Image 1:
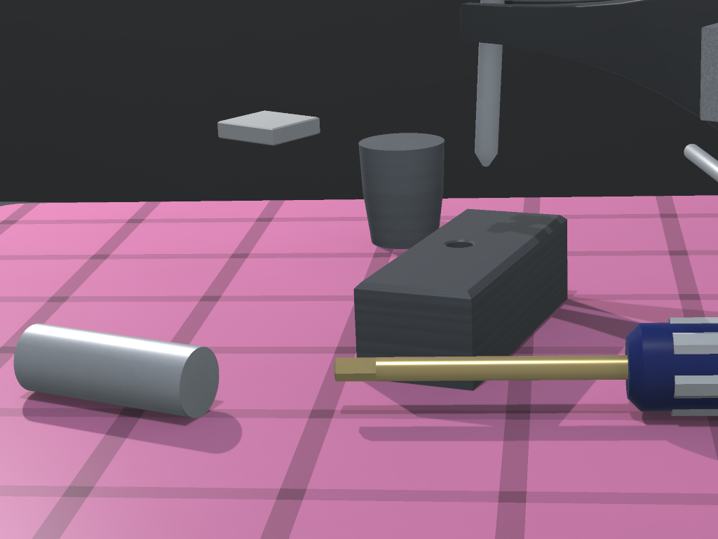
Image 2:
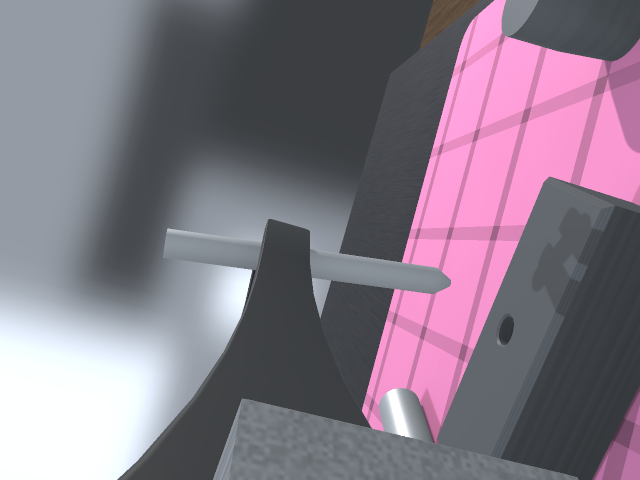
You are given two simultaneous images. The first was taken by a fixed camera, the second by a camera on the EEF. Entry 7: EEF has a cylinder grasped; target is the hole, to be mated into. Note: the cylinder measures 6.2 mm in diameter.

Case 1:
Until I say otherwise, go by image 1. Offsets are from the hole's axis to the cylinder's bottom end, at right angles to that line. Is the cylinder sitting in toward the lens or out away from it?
out
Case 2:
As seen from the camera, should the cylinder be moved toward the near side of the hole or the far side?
near
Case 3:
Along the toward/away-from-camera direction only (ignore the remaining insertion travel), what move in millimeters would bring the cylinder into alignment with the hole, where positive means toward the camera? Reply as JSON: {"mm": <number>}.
{"mm": 7.1}
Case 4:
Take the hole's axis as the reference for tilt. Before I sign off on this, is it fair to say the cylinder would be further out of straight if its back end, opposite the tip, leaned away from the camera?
No
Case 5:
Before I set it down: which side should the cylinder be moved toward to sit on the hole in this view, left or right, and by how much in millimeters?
Left, 7.5 millimeters
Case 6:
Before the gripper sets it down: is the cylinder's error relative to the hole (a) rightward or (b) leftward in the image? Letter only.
a
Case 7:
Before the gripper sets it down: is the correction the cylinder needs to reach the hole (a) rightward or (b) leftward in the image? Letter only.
b
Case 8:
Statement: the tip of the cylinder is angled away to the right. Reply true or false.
false
